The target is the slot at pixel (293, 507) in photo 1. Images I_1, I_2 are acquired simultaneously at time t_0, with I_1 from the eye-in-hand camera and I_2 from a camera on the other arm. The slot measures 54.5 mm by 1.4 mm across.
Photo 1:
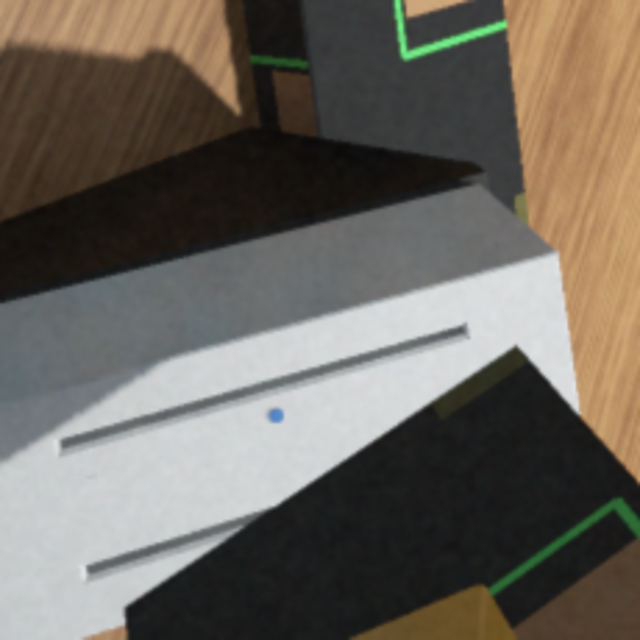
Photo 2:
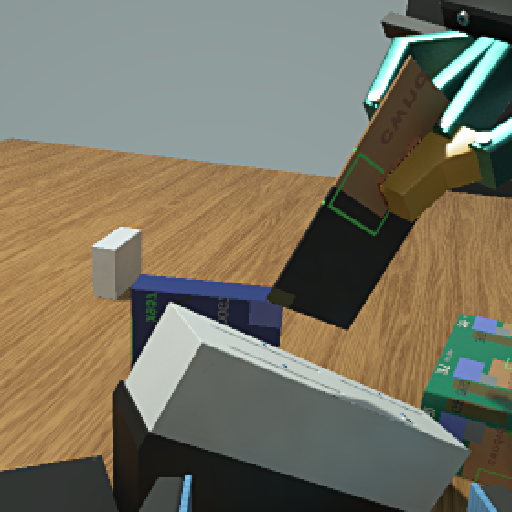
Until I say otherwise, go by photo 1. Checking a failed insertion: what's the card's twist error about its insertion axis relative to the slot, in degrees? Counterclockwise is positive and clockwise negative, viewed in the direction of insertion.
19°
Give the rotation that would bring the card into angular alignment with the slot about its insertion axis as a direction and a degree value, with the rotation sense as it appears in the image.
clockwise 19 deg
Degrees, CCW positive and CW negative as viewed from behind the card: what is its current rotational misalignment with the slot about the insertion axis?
19°
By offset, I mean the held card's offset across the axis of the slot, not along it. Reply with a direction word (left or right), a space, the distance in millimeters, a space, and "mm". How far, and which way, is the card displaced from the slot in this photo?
right 5.7 mm
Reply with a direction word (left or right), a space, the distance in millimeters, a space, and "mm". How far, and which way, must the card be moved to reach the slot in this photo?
left 5.7 mm
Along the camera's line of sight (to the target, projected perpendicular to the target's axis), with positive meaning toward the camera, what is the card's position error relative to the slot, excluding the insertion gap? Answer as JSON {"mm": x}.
{"mm": 14.4}
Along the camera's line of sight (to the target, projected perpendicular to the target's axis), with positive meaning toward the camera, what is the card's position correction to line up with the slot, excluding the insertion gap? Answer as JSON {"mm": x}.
{"mm": -14.4}
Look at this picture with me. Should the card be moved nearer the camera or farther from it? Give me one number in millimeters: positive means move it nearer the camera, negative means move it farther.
-14.4 mm
